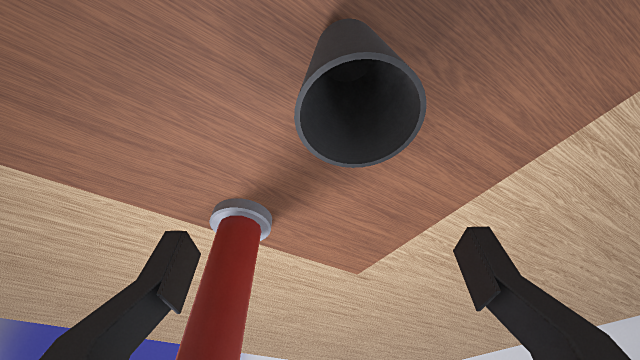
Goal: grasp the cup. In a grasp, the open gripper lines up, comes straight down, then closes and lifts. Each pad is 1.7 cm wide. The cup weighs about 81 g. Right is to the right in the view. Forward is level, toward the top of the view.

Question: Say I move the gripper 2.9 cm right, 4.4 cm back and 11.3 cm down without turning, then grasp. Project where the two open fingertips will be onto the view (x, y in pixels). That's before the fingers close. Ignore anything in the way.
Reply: [292, 152] and [424, 150]

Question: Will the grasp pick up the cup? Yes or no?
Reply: No
